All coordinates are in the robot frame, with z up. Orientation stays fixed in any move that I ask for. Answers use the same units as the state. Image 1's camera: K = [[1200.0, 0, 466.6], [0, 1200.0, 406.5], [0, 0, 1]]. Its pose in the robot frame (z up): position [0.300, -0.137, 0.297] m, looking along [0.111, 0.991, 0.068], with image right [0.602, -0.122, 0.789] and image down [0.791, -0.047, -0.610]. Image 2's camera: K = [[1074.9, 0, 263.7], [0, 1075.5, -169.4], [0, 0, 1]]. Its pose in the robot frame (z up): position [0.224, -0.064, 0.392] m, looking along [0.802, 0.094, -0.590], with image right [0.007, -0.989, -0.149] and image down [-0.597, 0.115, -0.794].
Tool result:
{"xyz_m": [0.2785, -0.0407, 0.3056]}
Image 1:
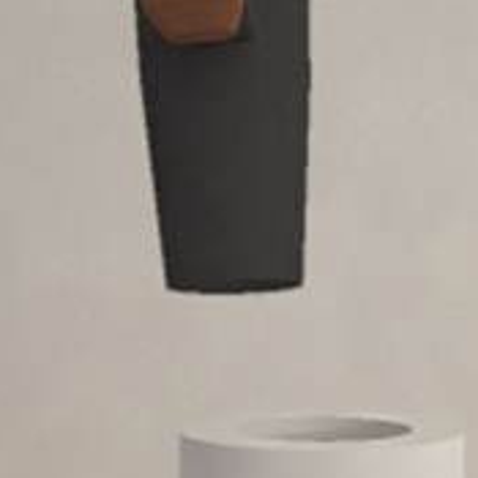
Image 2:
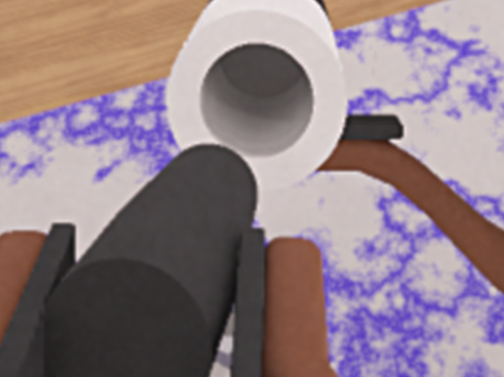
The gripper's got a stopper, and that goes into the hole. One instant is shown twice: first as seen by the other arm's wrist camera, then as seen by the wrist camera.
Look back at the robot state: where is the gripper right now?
[0.2785, -0.0407, 0.3056]
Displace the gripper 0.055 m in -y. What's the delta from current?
[0.0000, -0.0550, 0.0000]
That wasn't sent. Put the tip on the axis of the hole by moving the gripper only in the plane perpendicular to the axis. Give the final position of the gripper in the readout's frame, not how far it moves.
[0.2830, -0.0461, 0.3107]
